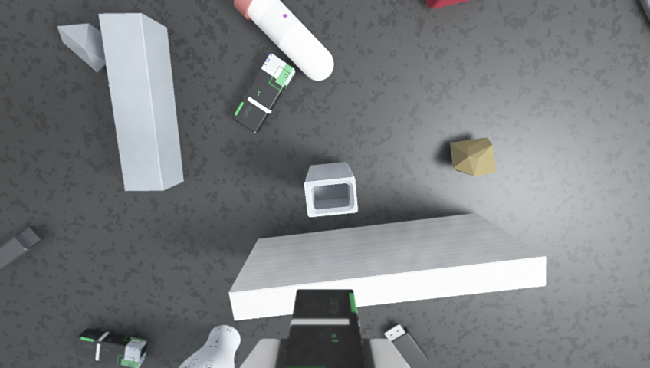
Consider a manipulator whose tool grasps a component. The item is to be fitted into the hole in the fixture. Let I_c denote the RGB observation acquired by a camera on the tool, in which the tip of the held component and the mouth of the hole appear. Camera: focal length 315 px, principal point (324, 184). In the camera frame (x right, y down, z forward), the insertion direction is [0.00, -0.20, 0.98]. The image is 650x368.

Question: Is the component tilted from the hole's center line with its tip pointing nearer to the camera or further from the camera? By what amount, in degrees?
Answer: 0°
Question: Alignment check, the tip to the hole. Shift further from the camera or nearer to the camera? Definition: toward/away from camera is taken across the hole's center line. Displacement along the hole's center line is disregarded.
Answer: Nearer
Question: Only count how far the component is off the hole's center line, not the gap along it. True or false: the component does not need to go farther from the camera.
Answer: True
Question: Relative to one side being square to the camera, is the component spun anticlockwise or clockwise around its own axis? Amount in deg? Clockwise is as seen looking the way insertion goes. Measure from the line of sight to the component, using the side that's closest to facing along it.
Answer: 0°
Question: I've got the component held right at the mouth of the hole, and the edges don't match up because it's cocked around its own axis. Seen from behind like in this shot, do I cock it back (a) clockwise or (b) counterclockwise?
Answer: b
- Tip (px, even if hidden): (325, 302)
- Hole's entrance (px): (331, 197)
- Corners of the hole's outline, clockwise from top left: (310, 187), (349, 183), (351, 207), (313, 211)
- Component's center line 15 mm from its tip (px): (325, 333)
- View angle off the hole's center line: 14°
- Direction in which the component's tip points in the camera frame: [0.00, -0.20, 0.98]
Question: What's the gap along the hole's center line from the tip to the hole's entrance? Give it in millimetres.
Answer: Hard to tell when looking along the axis: about 60 to 78 mm. A look from the side would settle it.
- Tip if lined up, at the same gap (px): (335, 255)
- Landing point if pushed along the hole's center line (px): (325, 225)
